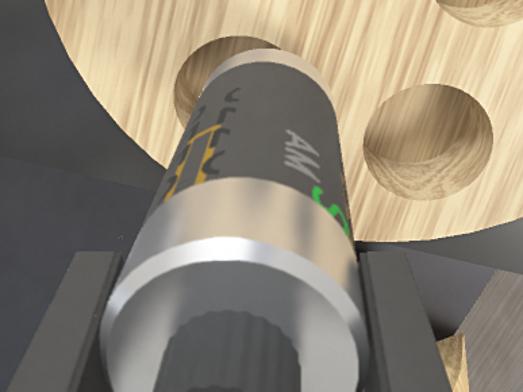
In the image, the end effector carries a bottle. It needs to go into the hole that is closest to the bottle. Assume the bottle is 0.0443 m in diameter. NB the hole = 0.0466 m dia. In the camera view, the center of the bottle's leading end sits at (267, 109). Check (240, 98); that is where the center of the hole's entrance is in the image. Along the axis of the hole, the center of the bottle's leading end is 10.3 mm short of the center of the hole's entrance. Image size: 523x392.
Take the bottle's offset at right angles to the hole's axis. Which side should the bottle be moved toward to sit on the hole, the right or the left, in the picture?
left

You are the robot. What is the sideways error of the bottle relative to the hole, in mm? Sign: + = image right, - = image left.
+9.6 mm

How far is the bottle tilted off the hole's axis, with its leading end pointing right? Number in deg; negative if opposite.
+2

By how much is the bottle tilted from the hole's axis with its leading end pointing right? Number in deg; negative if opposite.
+2

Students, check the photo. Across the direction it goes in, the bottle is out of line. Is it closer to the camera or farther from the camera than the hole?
Closer

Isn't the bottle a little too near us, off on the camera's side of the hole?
Yes

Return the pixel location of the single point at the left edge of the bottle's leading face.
(206, 102)

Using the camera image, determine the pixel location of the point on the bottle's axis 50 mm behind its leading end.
(253, 207)

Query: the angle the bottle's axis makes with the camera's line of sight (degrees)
27°

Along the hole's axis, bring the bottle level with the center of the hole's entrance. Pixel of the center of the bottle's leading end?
(268, 96)

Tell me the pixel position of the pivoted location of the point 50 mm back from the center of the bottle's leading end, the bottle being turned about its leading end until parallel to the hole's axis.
(261, 209)
